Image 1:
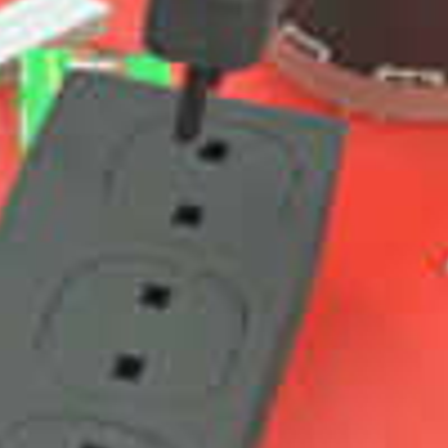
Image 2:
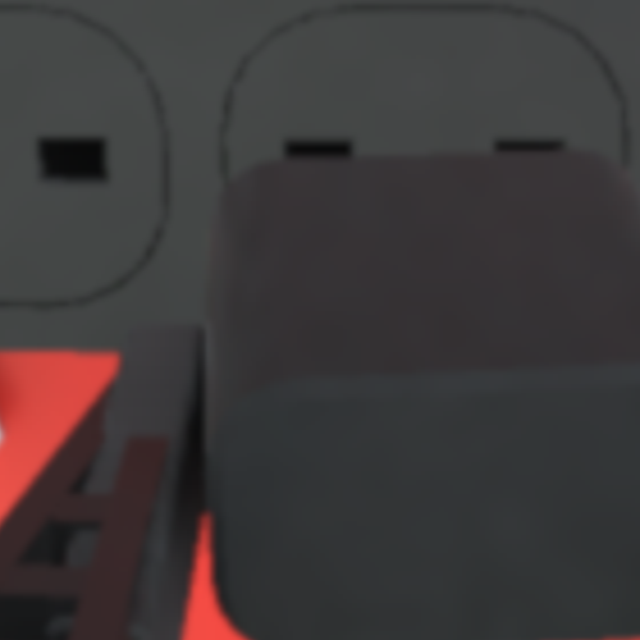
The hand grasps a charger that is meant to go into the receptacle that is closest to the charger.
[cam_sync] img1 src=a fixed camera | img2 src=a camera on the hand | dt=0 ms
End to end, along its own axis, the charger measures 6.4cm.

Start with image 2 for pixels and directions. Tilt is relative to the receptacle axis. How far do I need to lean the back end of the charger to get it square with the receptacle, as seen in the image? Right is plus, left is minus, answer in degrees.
-6°
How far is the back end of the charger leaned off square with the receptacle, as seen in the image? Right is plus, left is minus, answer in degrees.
6°
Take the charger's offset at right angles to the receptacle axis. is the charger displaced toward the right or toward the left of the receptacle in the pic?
toward the left
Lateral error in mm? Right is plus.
-1.3 mm
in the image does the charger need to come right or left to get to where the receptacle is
right
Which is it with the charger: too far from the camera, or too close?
Too close to the camera, 2.3 mm.
